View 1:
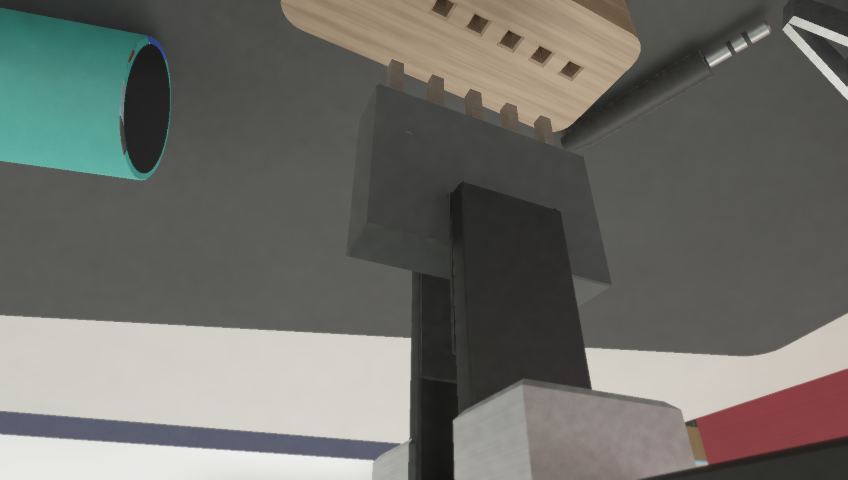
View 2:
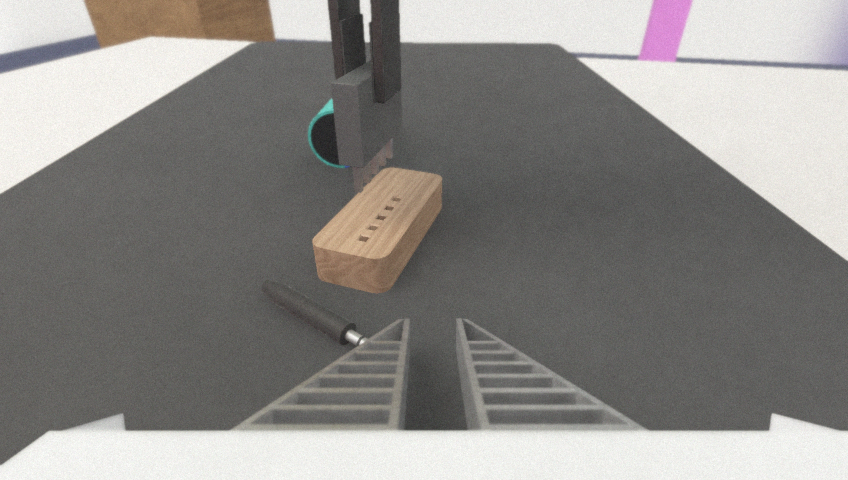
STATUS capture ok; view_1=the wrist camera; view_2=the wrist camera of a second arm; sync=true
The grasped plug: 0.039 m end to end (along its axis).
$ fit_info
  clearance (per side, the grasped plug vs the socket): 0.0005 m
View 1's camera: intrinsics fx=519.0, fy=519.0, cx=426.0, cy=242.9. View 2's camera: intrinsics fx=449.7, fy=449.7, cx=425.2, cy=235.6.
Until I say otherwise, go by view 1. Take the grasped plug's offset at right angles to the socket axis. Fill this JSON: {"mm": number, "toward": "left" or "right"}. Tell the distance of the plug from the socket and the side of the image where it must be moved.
{"mm": 8.5, "toward": "right"}
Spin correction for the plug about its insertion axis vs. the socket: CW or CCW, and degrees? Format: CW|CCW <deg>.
CW 3
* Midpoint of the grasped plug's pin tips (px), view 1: (472, 95)
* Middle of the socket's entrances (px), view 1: (510, 41)
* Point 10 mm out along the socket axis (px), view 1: (515, 73)
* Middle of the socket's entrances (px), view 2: (381, 216)
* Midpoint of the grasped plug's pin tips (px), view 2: (375, 172)
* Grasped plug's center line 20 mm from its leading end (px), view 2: (372, 123)
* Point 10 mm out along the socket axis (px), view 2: (379, 194)
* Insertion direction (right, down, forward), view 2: [-0.01, 0.84, 0.55]
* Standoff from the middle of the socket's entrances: 15.2 mm
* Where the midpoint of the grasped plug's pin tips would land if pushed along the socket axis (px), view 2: (377, 206)
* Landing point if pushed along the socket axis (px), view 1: (469, 45)
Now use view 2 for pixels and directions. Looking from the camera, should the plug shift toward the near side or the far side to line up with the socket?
Near side
